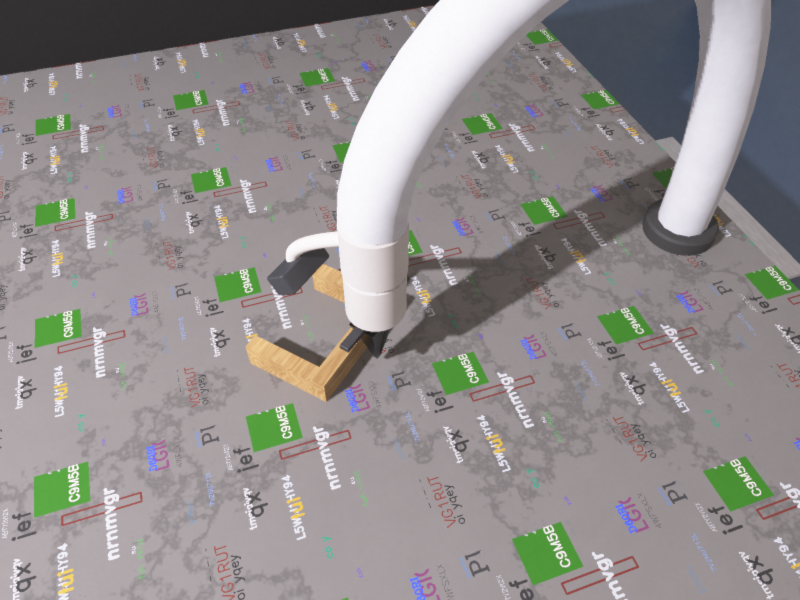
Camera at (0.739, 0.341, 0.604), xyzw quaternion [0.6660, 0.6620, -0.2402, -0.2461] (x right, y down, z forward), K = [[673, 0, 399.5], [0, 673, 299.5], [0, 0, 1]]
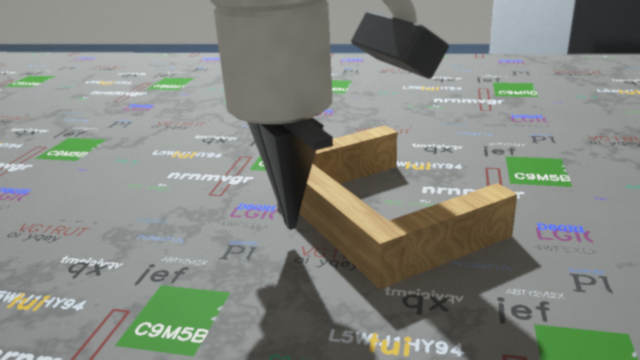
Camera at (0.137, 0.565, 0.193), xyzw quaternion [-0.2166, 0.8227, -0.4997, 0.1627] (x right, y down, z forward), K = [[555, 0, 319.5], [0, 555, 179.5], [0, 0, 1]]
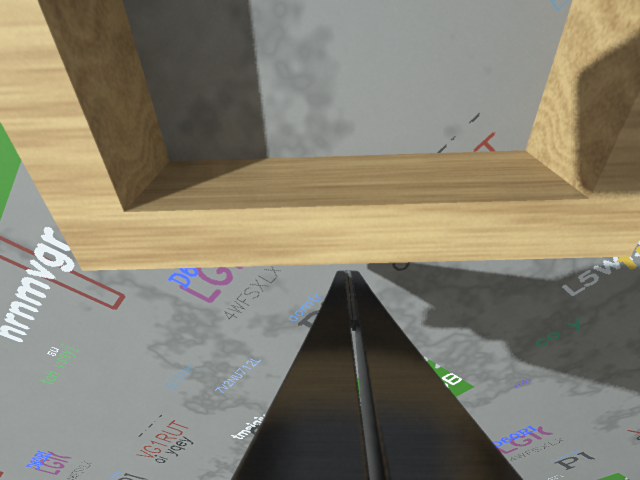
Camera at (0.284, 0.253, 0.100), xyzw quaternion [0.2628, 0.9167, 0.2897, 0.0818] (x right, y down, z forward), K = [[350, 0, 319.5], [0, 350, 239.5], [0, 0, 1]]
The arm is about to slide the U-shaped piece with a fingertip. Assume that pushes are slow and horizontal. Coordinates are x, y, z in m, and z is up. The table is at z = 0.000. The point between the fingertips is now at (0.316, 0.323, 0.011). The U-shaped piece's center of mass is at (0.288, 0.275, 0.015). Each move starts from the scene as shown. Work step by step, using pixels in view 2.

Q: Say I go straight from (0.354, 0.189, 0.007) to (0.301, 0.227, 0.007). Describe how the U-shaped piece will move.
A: Center of mass: (365, 197)
Path: (342, 146) to (379, 176)
Looking along the push, its line passes 0.031 m left of the center of mass.
Pushing on the left turns it clockwise.
Answer: It slides, and turns clockwise by about 10° (seen from above).

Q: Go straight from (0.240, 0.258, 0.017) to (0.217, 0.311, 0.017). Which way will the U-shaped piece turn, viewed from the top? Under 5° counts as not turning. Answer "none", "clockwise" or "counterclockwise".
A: Center of mass: (365, 197)
Path: (443, 199) to (449, 249)
Looking along the push, its line passes 0.051 m left of the center of mass.
Pushing on the left turns it clockwise.
Answer: clockwise

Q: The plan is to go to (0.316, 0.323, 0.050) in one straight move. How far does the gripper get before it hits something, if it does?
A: Path of the gripper's tip: (290, 227) to (285, 172)
Height above the table: 0.011 m to 0.050 m
Nothing is in the way.
Answer: All the way

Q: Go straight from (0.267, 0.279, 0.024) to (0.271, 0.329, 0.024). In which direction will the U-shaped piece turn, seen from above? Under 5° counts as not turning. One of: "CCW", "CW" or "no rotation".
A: Center of mass: (365, 197)
Path: (392, 195) to (349, 231)
Looking along the push, its line passes 0.022 m left of the center of mass.
Pushing on the left turns it clockwise.
Answer: CW

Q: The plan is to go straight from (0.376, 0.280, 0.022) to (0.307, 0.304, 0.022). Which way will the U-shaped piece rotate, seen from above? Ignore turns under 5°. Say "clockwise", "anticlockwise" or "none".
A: Center of mass: (365, 197)
Path: (254, 167) to (318, 201)
Looking along the push, its line passes 0.033 m right of the center of mass.
The fingertip meets that side 78° from head-on, so it slides along it, and the force ends up near the center of mass.
Answer: none
